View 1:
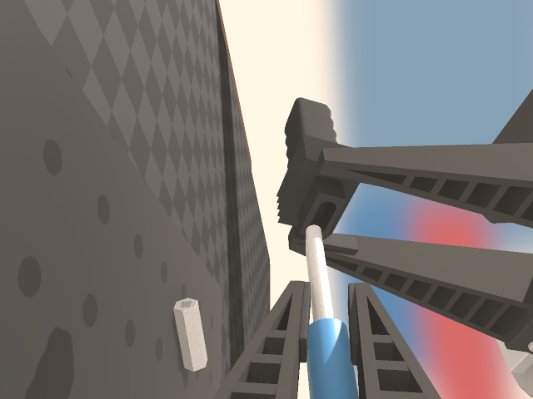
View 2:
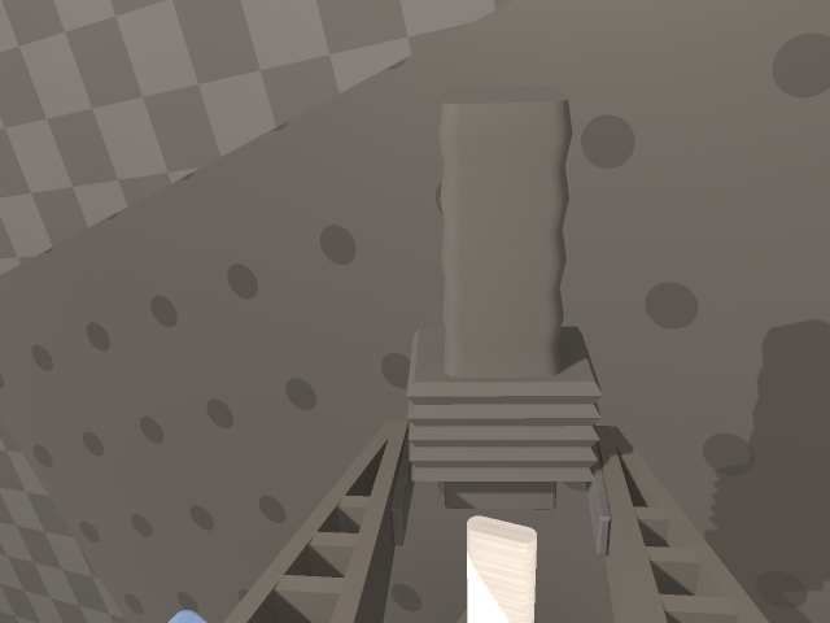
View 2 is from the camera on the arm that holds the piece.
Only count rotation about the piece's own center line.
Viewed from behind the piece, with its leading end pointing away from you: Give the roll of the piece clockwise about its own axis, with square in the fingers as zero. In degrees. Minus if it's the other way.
-3.2
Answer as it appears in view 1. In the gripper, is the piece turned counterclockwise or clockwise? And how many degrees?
Clockwise, 3.2°
